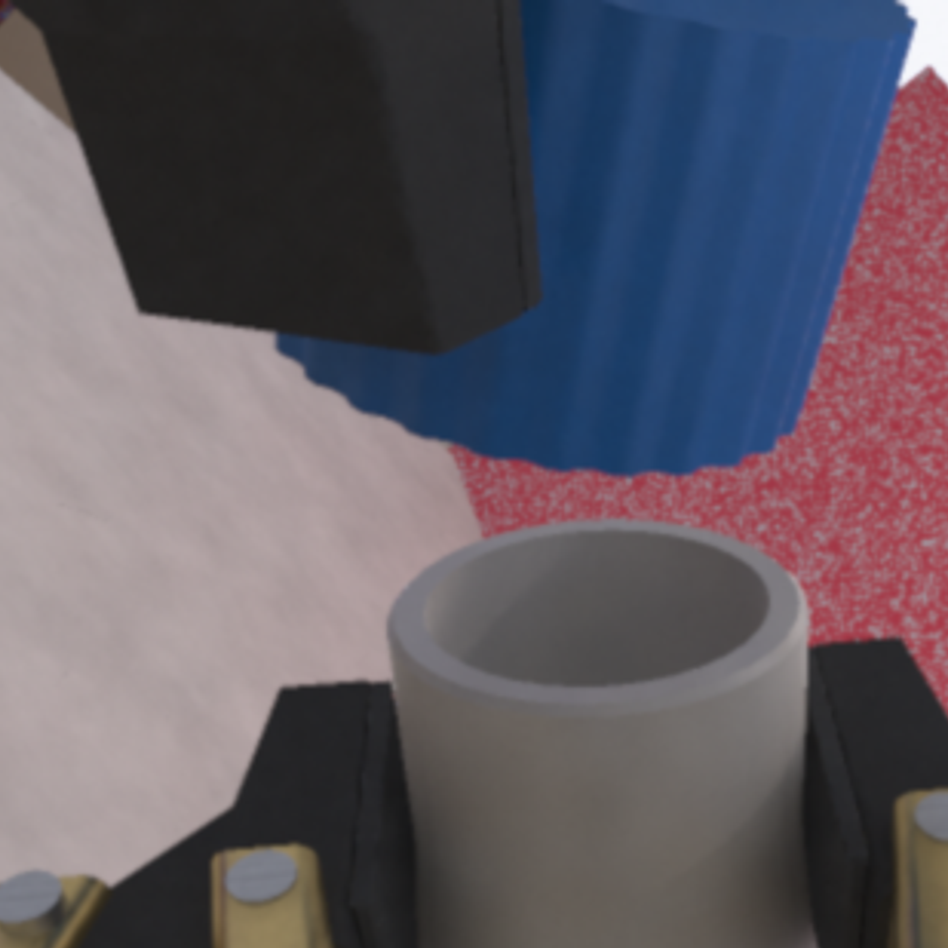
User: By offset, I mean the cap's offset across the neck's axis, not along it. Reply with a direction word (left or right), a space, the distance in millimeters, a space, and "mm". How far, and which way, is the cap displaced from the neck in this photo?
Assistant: left 2.9 mm
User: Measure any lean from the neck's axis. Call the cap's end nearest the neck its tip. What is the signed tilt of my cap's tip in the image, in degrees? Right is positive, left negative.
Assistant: -13°
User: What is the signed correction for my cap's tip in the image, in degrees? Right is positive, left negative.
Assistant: 13°
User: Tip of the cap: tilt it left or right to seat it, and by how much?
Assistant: Right by 13°
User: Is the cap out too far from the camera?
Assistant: No
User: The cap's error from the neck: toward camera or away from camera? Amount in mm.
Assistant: Toward camera, 3.0 mm.
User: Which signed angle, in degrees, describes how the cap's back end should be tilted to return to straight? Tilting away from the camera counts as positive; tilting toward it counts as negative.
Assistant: +6°
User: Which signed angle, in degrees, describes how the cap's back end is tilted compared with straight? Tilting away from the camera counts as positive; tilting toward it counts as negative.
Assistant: -6°
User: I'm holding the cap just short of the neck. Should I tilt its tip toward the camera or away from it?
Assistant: Toward the camera.
